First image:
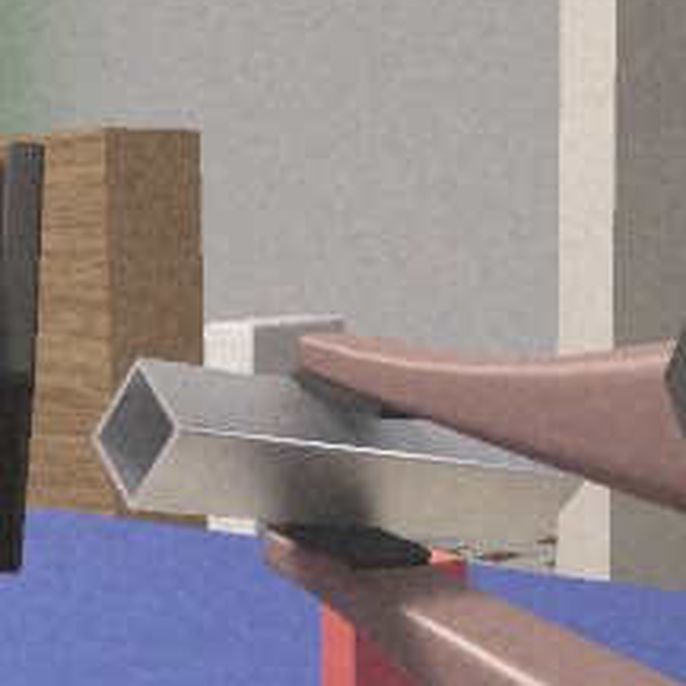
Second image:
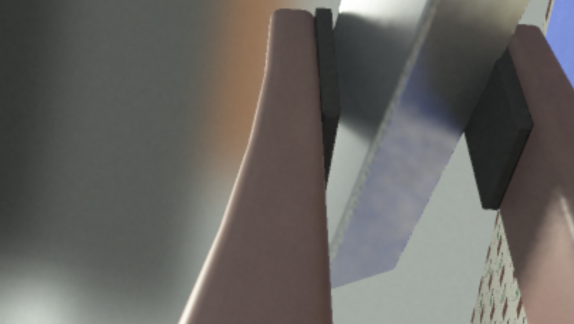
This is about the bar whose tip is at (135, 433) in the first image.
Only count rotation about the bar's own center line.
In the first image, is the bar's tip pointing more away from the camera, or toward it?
toward
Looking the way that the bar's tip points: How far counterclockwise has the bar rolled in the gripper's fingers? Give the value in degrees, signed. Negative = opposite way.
+26
